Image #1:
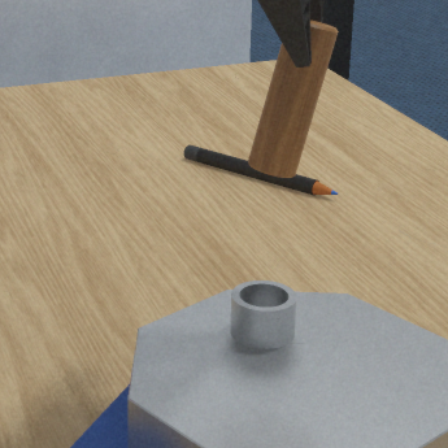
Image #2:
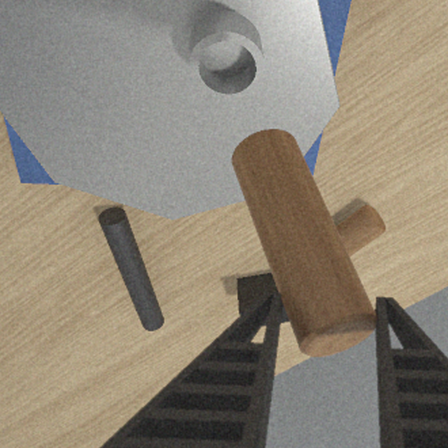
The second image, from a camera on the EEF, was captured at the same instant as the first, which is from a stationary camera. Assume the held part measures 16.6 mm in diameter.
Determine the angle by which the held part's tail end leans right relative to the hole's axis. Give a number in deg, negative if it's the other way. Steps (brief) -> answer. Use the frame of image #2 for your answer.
Tip at x=263, y=151
50 mm back along its center line: x=338, y=333
If it were straight, that would be at x=287, y=317
The difference has a component of 53.3 px right
At about 5.3 px/mm, that's 53.3 / 5.3 = 10.1 mm
Its tail end leans asin(10.1 / 50) = 12° that way, so its tip points left
So: 12
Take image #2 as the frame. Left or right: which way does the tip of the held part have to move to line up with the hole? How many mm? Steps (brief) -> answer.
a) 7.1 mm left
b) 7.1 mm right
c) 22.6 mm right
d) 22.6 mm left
Tip at x=263, y=151, hole at x=227, y=68
Gap along the axis ≈ 43.5 mm
Pushed straight in, it lands at x=251, y=64
Its miss has a component of 24.2 px right
Scale that way ≈ 3.39 px/mm
Offset = 24.2 / 3.39 = 7.1 mm
So: a
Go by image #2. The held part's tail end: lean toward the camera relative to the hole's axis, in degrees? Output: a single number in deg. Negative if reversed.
-12
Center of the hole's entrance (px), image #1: x=264, y=295
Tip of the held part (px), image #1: x=270, y=170
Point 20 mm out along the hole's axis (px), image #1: x=266, y=242
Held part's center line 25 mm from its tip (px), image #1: x=291, y=99
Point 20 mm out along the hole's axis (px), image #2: x=230, y=104
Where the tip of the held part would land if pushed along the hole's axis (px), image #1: x=265, y=285
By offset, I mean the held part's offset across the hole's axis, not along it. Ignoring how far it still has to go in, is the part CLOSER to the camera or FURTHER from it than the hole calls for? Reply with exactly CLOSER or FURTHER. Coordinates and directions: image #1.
FURTHER
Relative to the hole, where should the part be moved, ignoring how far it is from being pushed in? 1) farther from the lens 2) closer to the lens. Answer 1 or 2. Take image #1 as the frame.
2
